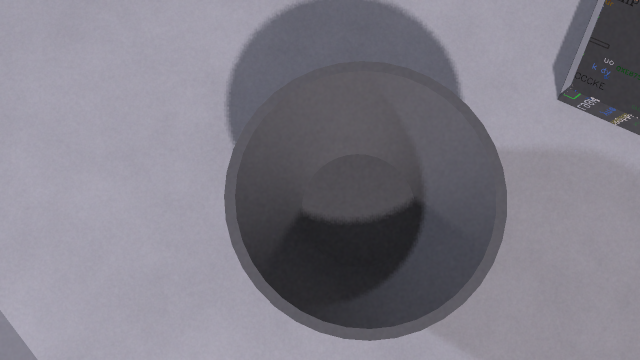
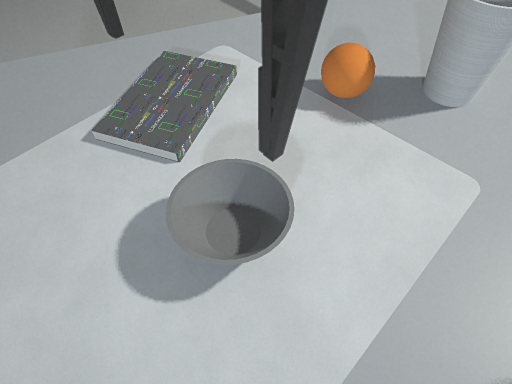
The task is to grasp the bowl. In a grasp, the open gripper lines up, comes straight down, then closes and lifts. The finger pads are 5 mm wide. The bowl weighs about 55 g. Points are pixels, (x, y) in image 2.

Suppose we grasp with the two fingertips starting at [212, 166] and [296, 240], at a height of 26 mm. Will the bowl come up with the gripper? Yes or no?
Yes
